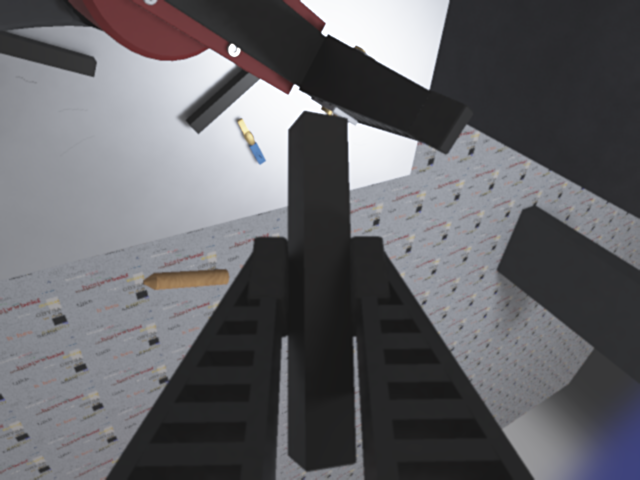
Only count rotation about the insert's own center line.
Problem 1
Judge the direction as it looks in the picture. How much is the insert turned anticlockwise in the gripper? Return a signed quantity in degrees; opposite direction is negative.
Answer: -23
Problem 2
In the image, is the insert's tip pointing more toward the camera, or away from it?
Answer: away
